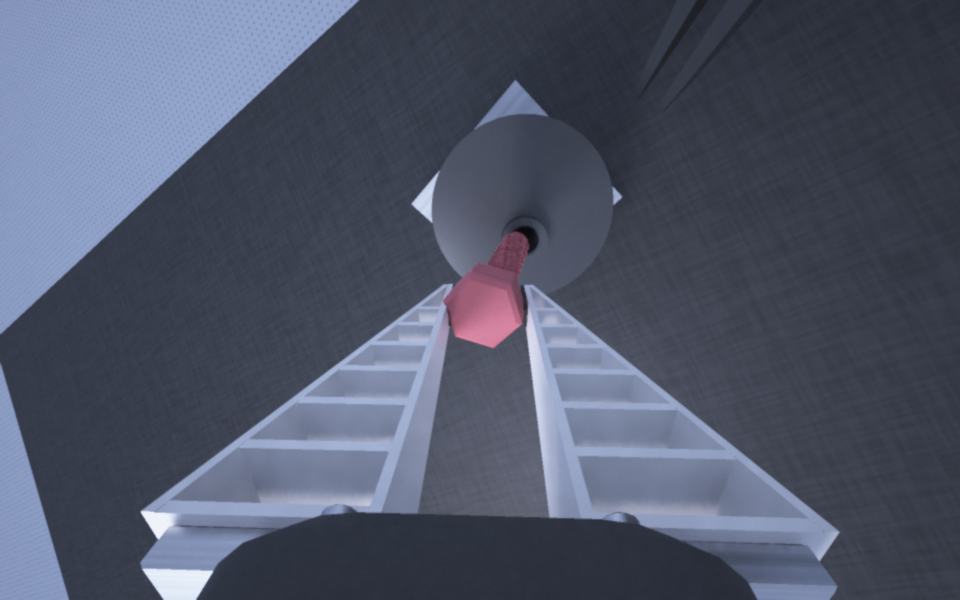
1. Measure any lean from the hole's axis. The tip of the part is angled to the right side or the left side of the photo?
It is angled to the right side.
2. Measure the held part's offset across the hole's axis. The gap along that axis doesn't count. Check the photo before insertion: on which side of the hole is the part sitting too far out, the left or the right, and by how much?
The left, 6.2 mm
